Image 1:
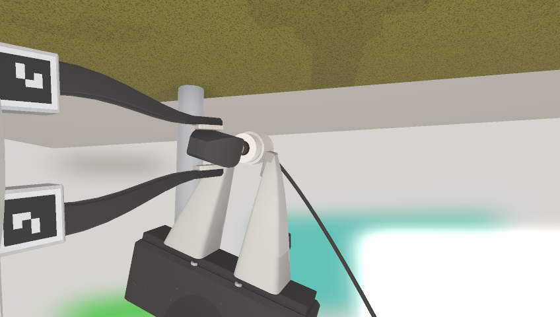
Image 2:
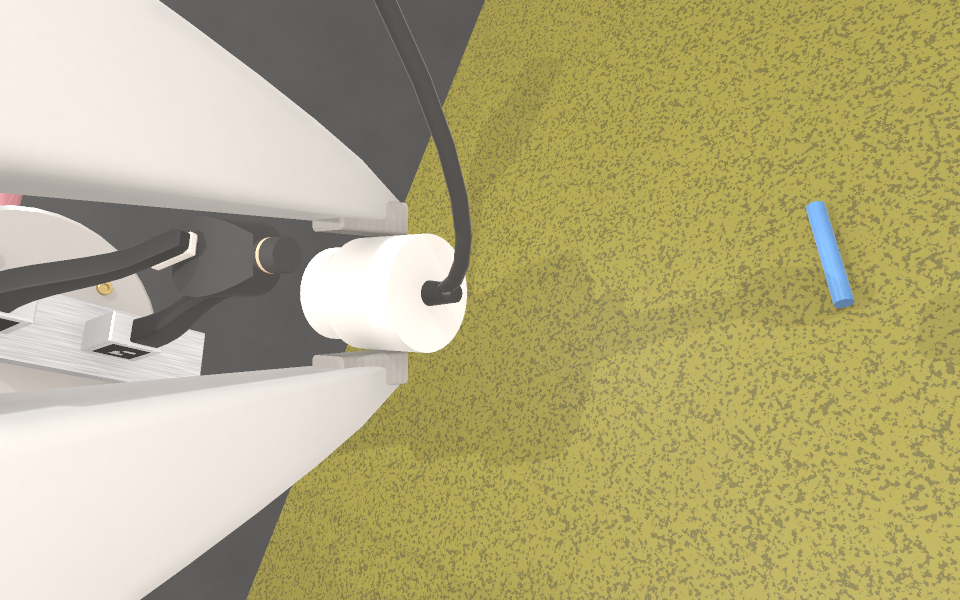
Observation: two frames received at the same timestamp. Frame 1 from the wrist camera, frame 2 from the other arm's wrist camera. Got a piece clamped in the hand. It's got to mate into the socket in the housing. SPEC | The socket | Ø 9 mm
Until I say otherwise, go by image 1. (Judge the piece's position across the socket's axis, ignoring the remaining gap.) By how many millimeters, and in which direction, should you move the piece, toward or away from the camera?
8.5 mm away from the camera

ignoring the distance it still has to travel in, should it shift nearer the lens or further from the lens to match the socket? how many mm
further from the lens, 8.5 mm

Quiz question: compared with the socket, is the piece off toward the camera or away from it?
Toward it
